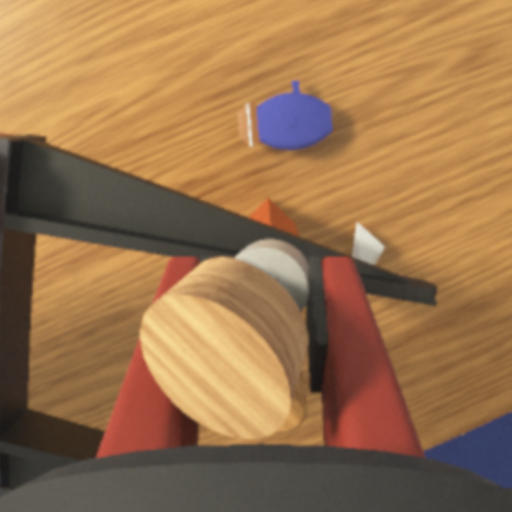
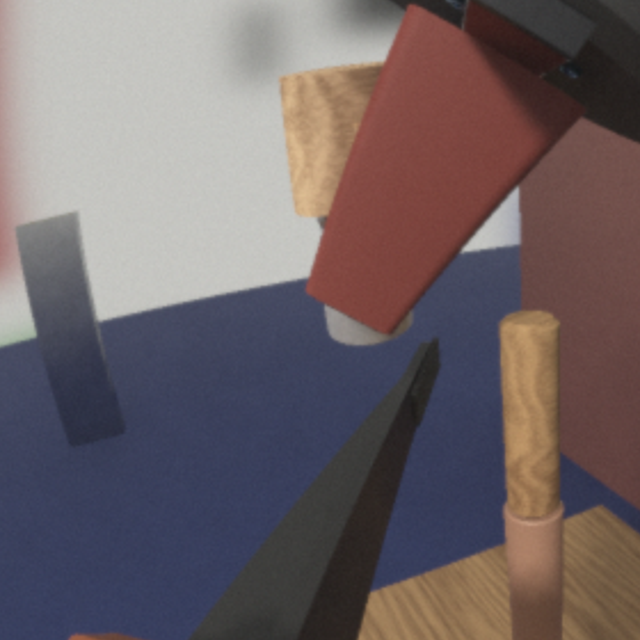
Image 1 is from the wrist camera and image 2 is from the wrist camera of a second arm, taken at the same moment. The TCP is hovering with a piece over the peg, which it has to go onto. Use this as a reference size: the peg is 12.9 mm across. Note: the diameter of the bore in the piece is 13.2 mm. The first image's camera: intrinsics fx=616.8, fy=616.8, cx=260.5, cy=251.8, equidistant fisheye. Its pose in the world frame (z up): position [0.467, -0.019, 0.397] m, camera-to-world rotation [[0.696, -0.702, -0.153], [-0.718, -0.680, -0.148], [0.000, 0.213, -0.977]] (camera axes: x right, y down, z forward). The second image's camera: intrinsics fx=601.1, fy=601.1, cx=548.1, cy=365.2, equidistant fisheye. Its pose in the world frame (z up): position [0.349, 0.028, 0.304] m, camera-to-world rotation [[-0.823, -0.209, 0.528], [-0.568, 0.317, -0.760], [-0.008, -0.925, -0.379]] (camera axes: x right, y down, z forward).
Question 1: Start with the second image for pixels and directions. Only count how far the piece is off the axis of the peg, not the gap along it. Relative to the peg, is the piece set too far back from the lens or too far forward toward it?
Too far forward toward the lens, 2.3 mm.
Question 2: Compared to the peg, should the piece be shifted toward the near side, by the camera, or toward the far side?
Toward the far side, 2.3 mm.
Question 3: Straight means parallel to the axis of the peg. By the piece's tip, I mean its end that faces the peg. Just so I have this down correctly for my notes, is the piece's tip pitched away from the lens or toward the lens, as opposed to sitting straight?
Away
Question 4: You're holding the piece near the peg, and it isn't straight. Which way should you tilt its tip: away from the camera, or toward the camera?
toward
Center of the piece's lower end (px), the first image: (271, 279)
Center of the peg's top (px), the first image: (281, 412)
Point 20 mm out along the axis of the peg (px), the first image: (284, 456)
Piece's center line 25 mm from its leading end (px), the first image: (250, 313)
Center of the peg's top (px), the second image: (529, 317)
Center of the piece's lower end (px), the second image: (370, 324)
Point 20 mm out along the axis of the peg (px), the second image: (527, 224)
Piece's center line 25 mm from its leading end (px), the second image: (355, 208)
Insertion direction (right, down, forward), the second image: [0.01, 0.93, 0.38]
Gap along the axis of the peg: 1.6 mm
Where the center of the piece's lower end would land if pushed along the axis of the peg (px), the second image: (371, 331)
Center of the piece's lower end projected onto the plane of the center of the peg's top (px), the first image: (271, 277)
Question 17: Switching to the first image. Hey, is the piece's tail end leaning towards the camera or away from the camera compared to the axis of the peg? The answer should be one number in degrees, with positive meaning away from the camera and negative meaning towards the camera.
-1
